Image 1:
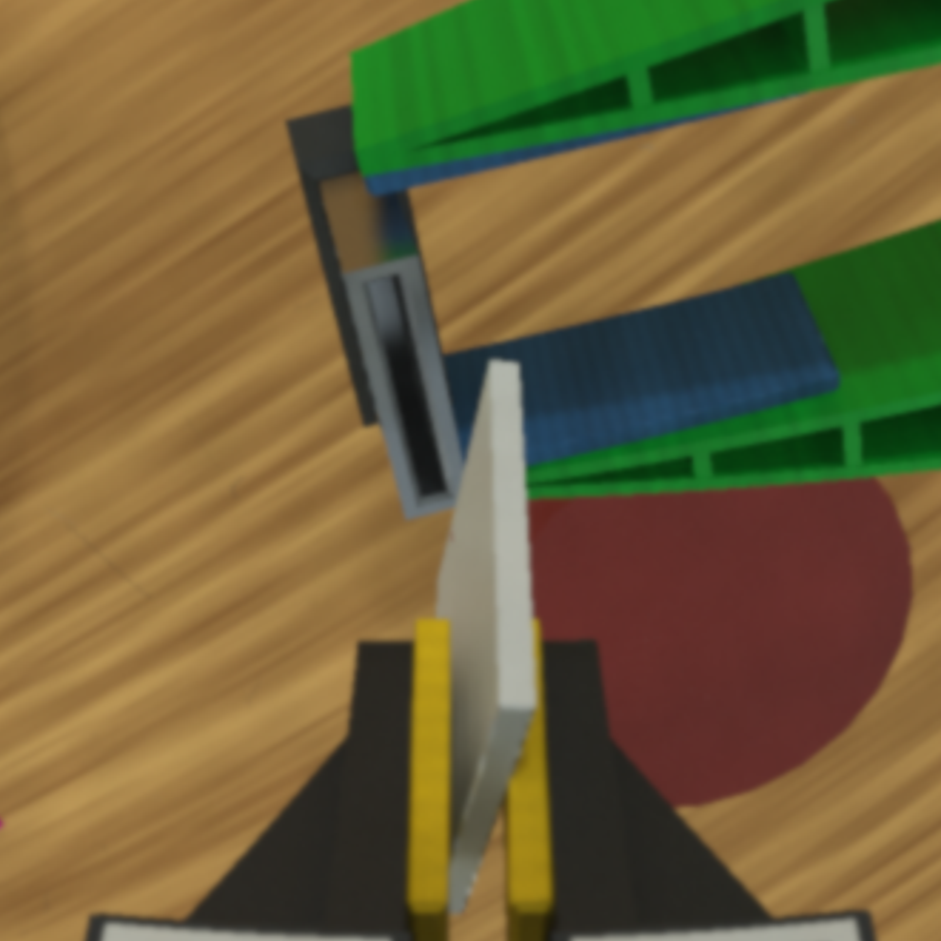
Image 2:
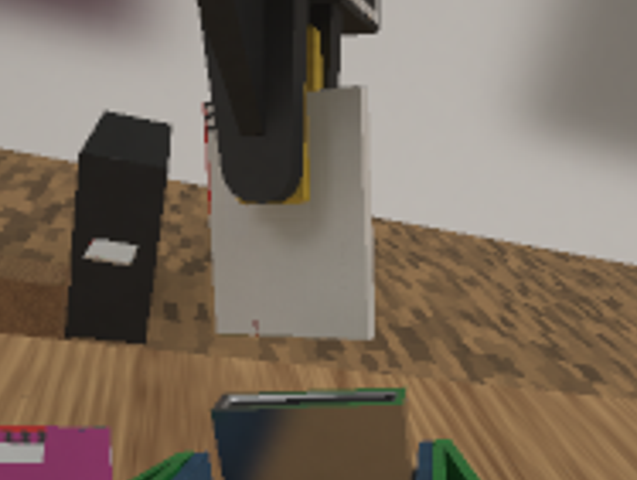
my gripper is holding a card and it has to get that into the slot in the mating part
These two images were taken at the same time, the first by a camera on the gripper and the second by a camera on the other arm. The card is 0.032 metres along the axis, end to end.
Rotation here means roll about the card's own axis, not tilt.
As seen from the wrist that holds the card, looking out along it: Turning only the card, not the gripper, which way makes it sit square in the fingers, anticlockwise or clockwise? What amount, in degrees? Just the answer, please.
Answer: Anticlockwise, 9 deg
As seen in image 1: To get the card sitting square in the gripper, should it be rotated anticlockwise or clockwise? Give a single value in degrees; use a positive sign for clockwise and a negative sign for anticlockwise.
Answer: -9
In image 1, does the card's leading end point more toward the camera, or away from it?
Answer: Away
